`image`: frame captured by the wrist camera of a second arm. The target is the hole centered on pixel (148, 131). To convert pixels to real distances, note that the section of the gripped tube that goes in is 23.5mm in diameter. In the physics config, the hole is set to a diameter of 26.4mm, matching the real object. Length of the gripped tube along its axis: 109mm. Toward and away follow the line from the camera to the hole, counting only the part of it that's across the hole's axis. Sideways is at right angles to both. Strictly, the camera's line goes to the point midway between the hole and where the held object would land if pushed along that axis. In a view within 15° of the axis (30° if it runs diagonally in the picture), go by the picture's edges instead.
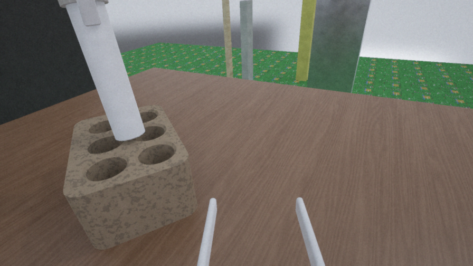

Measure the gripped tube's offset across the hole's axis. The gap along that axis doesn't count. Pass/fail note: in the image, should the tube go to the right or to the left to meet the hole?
To the right
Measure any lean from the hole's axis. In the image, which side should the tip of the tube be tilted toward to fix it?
Left
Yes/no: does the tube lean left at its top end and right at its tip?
yes
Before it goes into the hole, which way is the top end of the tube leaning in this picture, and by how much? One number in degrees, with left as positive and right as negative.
2°
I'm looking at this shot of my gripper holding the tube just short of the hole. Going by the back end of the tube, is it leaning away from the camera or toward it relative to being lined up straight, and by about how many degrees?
Away from the camera, 10°
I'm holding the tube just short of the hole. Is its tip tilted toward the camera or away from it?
Toward the camera.
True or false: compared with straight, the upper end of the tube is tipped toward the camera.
False
